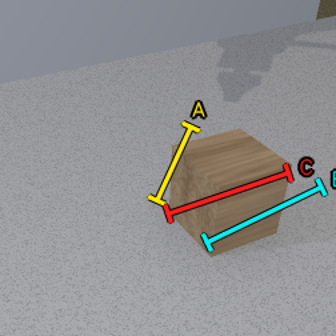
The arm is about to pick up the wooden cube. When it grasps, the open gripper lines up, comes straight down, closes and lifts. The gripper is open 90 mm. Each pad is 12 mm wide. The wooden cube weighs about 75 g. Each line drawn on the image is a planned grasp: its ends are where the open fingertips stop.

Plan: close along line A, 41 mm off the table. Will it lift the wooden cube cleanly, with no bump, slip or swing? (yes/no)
no
